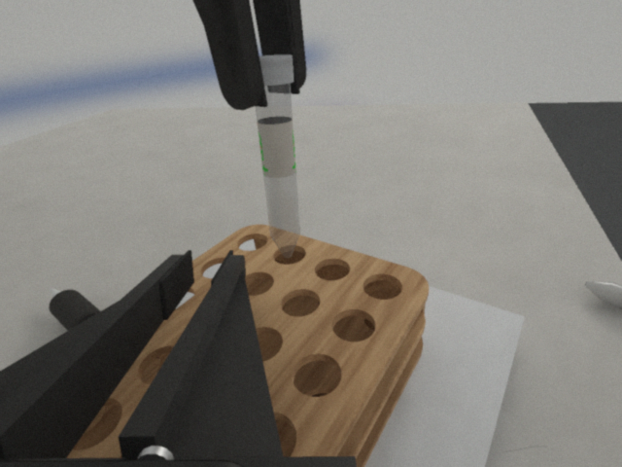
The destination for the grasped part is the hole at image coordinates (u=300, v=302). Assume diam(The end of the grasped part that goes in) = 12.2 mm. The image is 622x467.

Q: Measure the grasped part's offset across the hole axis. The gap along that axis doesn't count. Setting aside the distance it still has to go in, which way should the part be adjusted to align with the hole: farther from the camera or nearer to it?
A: Nearer
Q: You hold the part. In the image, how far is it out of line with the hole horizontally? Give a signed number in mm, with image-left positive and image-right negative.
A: +2.3 mm
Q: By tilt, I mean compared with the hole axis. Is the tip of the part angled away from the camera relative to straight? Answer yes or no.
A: no
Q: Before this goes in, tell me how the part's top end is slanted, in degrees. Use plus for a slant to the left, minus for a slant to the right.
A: -3°
